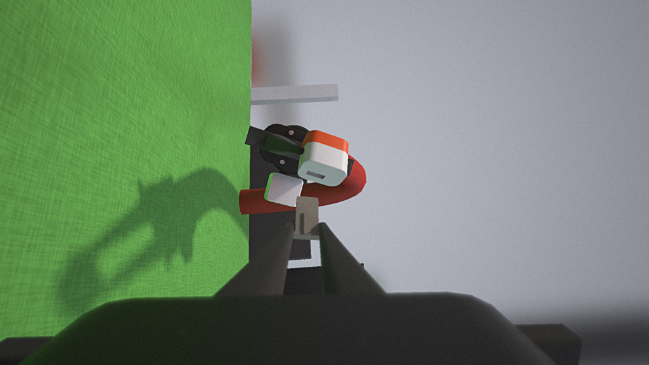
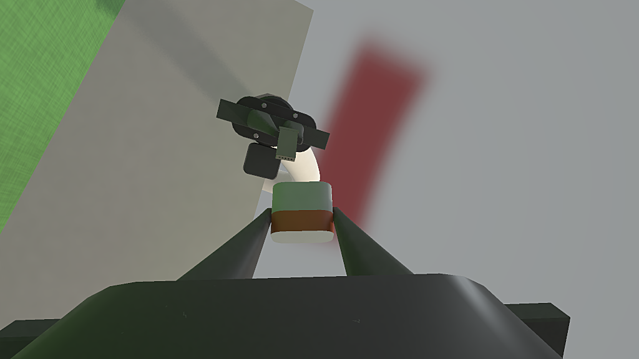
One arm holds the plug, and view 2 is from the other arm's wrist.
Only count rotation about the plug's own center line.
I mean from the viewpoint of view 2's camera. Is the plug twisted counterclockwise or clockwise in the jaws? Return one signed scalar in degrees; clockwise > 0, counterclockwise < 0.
-8

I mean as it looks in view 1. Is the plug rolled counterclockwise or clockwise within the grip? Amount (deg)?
8 degrees clockwise
